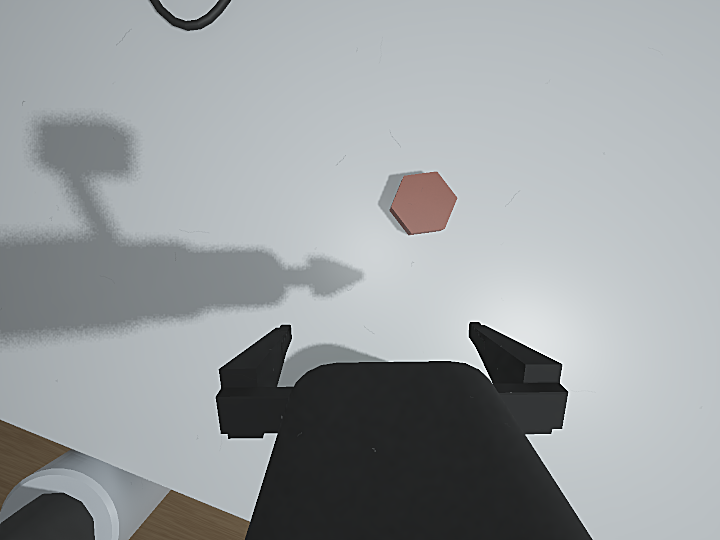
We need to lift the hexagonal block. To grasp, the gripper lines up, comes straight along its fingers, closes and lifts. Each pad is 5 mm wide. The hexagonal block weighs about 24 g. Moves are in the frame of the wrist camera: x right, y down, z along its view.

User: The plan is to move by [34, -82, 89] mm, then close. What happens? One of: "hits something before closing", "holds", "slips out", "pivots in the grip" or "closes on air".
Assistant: holds

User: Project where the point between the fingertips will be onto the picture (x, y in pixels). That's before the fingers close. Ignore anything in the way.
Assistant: [418, 201]

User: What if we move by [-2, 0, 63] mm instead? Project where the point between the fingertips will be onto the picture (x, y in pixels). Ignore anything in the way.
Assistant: [371, 314]

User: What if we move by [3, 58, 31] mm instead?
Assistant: [382, 419]

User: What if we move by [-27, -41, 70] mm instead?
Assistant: [336, 254]

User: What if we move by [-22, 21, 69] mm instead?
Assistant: [342, 342]

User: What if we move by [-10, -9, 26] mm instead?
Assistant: [360, 306]

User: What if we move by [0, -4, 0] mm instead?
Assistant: [380, 323]

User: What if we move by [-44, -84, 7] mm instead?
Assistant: [293, 165]

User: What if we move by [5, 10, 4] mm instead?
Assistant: [389, 348]
